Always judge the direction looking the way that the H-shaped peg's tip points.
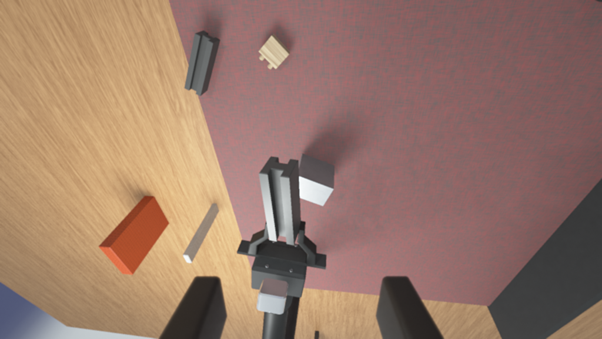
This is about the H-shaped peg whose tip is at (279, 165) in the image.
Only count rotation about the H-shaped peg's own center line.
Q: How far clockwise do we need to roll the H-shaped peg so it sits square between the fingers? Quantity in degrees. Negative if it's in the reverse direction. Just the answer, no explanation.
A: 9
